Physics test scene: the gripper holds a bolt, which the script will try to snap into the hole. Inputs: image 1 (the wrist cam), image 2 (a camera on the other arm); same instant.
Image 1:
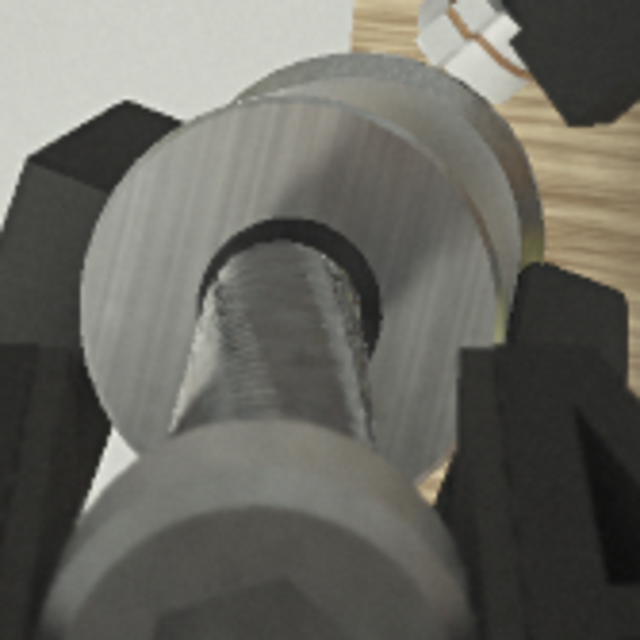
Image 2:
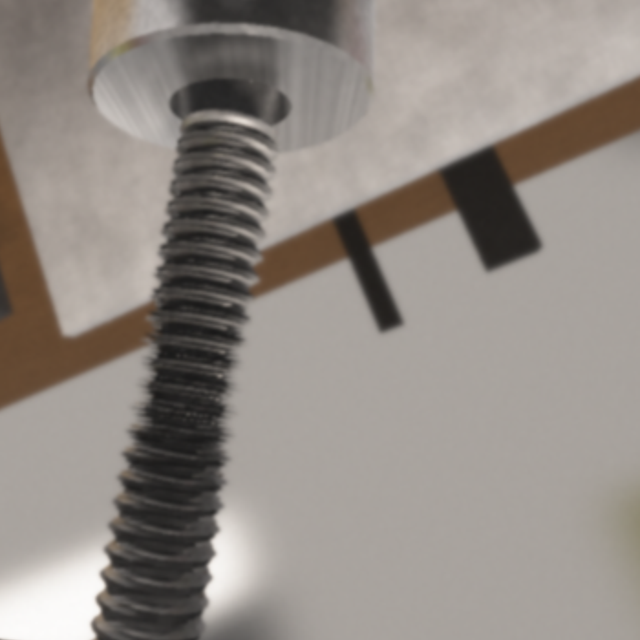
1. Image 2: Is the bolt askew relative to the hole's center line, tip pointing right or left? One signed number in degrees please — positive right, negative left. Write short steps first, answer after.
Tip at (230, 131)
30 mm back along its center line: (163, 533)
If it were straight, that would be at (215, 536)
The difference has a component of 52.0 px left
At about 14.16 px/mm, that's 52.0 / 14.16 = 3.7 mm
Its back end leans asin(3.7 / 30) = 7° that way, so its tip points right
Answer: 7
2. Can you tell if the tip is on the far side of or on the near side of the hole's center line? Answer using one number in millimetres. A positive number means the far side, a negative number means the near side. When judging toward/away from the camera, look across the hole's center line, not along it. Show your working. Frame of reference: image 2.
Tip at (230, 131), hole at (230, 107)
Gap along the axis ≈ 1.9 mm
Pushed straight in, it lands at (231, 107)
Its miss has a component of 0.8 px to the near side
Scale that way ≈ 5.64 px/mm
Offset = 0.8 / 5.64 = 0.1 mm
Answer: -0.1
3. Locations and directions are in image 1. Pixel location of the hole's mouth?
(289, 311)
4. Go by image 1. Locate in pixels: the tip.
(281, 318)
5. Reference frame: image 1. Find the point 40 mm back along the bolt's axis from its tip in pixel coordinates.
(266, 542)
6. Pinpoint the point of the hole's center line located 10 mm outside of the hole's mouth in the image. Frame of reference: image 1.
(263, 338)
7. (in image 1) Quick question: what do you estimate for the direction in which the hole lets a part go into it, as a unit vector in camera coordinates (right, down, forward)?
[0.11, 0.03, 0.99]
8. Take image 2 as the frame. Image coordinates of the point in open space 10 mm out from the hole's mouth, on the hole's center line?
(225, 234)
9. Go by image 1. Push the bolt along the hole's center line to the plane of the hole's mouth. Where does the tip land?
(285, 313)
